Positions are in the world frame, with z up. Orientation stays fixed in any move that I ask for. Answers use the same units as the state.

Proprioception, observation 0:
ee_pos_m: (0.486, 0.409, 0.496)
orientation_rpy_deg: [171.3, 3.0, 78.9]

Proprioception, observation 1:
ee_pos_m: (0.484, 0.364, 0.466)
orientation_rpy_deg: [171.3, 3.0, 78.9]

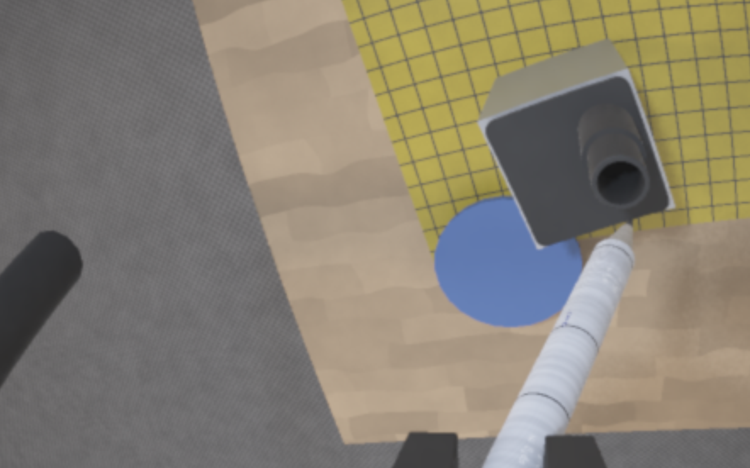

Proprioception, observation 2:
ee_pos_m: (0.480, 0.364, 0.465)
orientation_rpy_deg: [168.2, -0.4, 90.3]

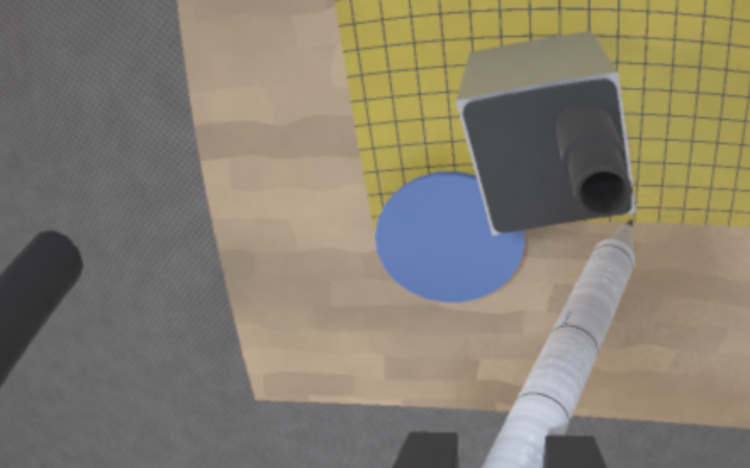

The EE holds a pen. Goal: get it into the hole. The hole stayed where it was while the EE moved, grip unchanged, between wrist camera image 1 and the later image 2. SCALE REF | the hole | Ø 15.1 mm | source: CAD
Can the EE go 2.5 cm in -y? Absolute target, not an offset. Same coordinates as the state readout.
(0.480, 0.339, 0.465)
